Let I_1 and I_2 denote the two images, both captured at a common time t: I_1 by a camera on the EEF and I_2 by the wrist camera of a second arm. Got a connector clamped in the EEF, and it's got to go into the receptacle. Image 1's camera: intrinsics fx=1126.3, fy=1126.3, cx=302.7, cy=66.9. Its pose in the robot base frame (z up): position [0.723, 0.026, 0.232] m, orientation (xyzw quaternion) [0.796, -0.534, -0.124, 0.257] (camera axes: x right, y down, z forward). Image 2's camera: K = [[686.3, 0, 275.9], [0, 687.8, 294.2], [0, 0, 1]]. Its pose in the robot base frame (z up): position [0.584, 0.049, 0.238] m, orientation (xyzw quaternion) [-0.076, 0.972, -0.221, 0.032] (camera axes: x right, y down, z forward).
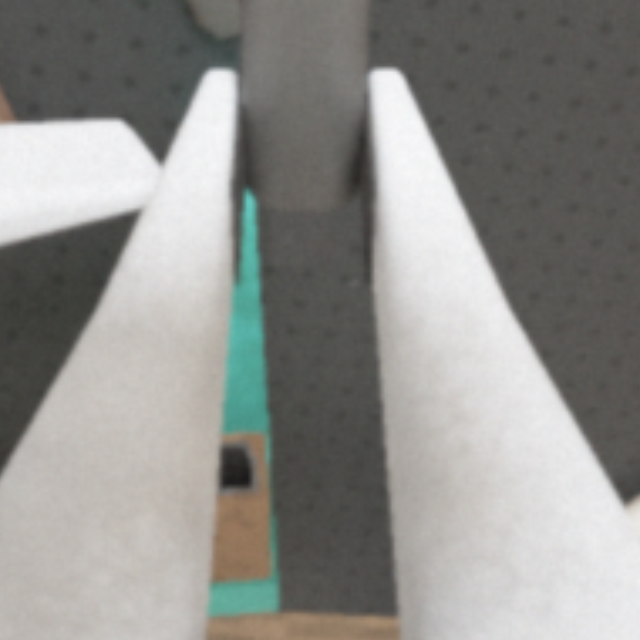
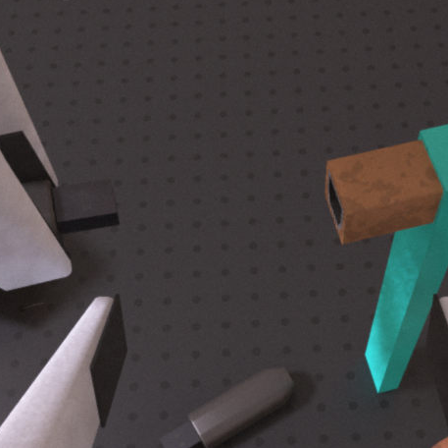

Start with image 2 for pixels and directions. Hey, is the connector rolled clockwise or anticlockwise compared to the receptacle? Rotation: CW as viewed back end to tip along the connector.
clockwise

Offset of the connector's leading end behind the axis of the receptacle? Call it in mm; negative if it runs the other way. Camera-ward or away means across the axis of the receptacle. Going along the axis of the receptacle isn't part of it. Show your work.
Image 2: tip at [116, 204], receptacle at [334, 203]
Image 1: tip at [302, 246], receptacle at [223, 467]
Let g be the gap along the axis, d the offset away from image 2's camera, and s the offset downward in image 2
s ≈ -9.7 mm
In image 2 it looks 44.1 mm out along the axis: 0.98 g + 0.19 d + 0.01 s = 44.1
In image 1 it looks 12.1 mm across the axis (right is positive): 0.58 d - 0.81 s = 12.1
Solving: g = 43.7 mm, d = 7.3 mm
Final answer: 7.3

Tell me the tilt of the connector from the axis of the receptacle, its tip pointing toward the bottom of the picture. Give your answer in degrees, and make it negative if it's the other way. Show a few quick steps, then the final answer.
Tip at [116, 204]
10 mm back along its center line: [66, 212]
If it were straight, that would be at [68, 215]
The difference has a component of 3.1 px toward the top of the picture
At about 4.96 px/mm, that's 3.1 / 4.96 = 0.6 mm
Its back end leans asin(0.6 / 10) = 3° that way, so its tip points toward the bottom of the picture
Final answer: 3

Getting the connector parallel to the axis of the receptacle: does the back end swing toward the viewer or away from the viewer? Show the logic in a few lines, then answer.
Tip at [116, 204]
10 mm back along its center line: [66, 212]
If it were straight, that would be at [68, 215]
The difference has a component of 0.9 px toward the viewer
At about 0.91 px/mm, that's 0.9 / 0.91 = 1.0 mm
Its back end leans asin(1.0 / 10) = 6° that way, so its tip points away from the viewer
Final answer: away

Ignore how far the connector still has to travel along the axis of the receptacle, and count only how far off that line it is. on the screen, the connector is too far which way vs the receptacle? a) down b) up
b

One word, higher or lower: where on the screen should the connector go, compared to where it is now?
lower
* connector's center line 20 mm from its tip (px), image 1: [303, 136]
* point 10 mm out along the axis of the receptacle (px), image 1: [221, 424]
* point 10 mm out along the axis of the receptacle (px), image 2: [287, 214]
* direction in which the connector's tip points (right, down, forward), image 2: [0.97, -0.18, 0.19]
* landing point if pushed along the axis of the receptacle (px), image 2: [318, 158]
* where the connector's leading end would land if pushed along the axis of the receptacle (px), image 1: [302, 459]

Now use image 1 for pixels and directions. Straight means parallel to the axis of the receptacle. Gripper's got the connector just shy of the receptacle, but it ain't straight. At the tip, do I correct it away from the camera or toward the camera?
Toward

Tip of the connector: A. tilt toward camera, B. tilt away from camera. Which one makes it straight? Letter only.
A
